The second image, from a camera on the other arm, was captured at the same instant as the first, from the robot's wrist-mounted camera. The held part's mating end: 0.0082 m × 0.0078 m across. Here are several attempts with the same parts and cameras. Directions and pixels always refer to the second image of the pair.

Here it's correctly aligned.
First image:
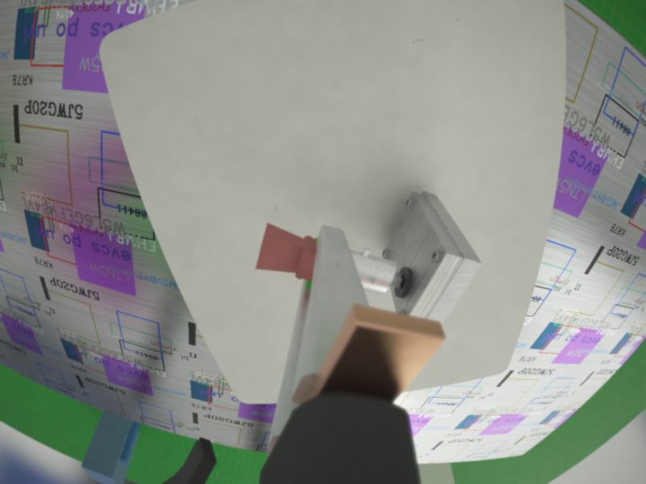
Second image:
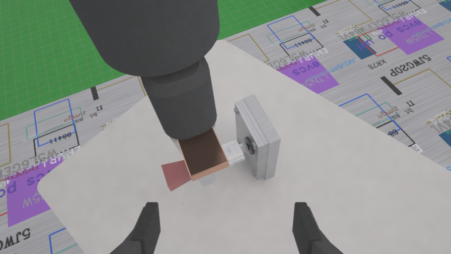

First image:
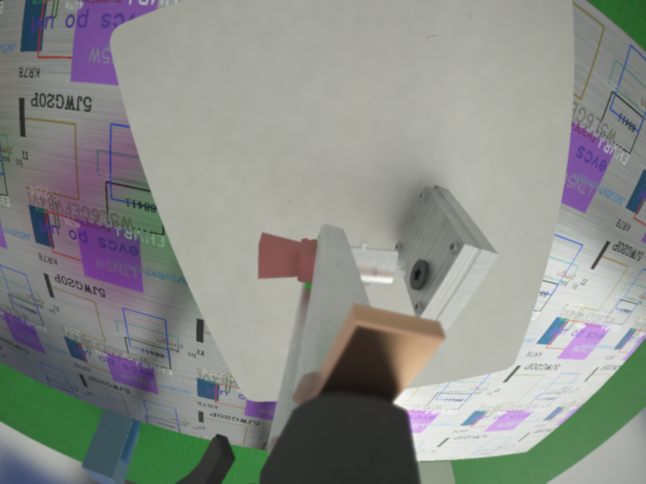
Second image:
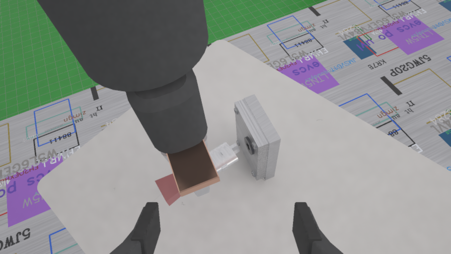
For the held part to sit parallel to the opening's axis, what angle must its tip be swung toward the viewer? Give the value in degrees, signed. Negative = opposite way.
+5
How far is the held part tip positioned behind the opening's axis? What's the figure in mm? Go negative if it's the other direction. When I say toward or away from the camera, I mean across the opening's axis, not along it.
0
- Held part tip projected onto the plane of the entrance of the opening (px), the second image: (247, 143)

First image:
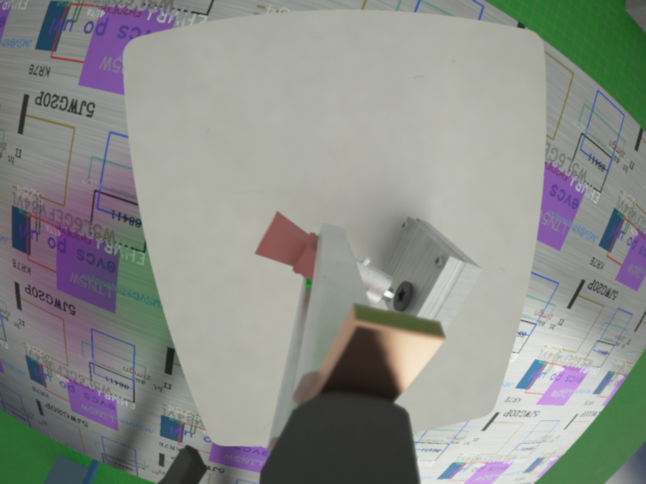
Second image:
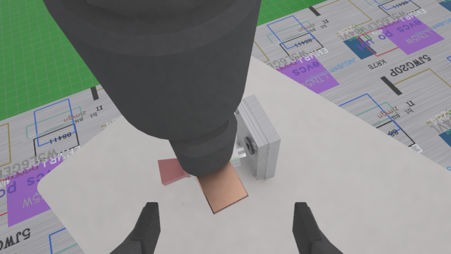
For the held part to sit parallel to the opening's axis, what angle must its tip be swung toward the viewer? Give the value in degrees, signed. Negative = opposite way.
-4
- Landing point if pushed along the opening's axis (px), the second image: (249, 149)

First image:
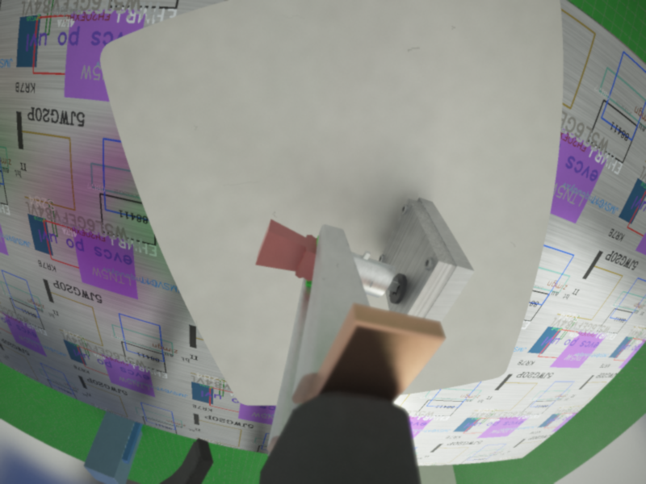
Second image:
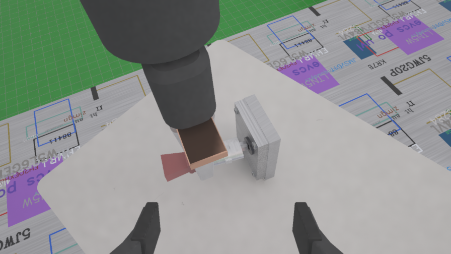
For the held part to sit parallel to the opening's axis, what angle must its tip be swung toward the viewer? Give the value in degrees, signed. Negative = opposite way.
-1
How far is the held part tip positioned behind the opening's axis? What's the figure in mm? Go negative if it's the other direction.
+1
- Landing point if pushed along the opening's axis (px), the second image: (247, 145)
